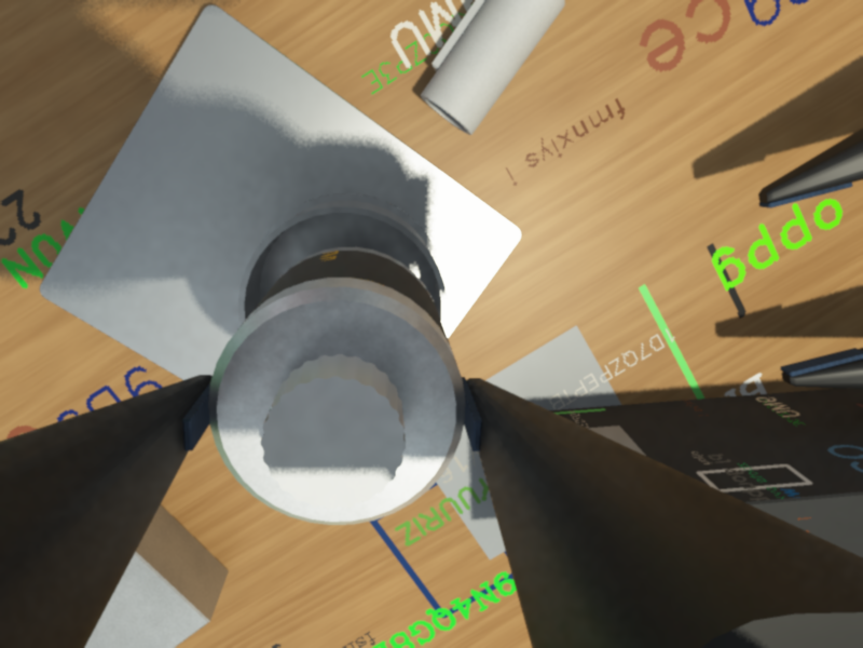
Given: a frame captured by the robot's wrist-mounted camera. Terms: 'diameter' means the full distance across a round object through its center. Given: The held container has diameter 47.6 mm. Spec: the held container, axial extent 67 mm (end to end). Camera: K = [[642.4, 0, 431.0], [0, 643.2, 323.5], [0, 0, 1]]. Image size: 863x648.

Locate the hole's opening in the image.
(344, 311)

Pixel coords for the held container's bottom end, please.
(351, 334)

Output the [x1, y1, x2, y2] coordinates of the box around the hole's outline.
[245, 212, 441, 403]

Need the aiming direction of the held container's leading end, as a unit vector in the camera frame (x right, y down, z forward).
[-0.08, -0.25, 0.96]

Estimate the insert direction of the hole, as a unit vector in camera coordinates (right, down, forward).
[-0.08, -0.25, 0.96]

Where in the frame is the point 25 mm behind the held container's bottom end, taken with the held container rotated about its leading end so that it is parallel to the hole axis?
(346, 364)

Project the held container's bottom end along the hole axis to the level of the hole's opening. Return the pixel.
(352, 324)

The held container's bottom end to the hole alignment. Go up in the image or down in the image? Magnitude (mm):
4 mm up

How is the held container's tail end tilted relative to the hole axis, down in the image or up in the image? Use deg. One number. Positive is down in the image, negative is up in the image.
0

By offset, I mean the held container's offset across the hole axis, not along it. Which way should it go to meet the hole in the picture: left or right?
Left

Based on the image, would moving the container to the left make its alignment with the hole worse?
No
